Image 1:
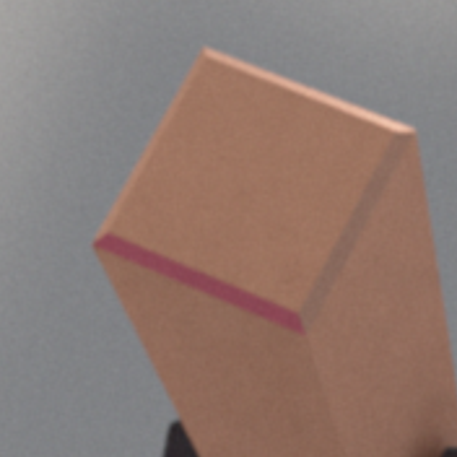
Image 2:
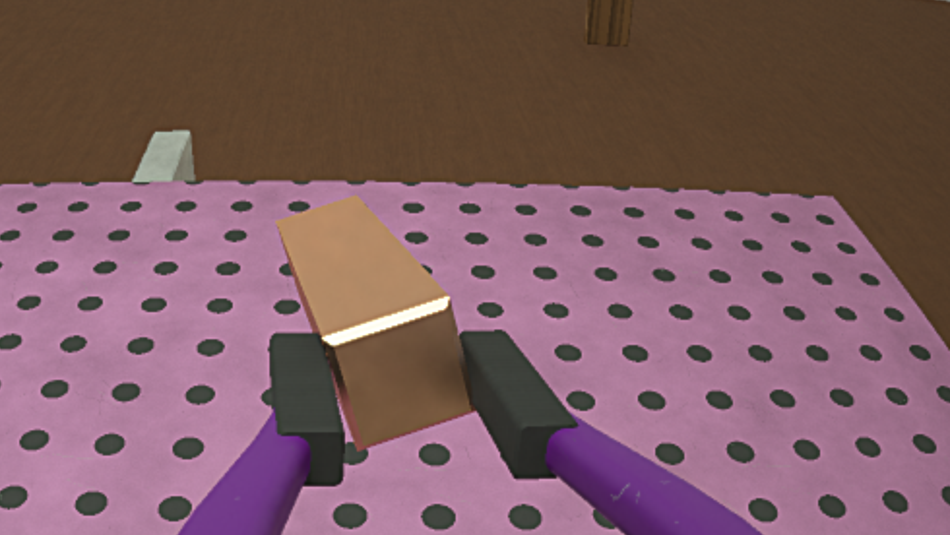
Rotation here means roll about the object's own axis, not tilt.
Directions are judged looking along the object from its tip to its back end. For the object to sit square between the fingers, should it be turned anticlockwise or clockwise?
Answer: Anticlockwise
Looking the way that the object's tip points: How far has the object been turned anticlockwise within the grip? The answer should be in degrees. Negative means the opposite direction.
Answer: 17
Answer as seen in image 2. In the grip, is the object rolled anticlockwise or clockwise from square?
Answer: Anticlockwise
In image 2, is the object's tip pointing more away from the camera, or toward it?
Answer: Away
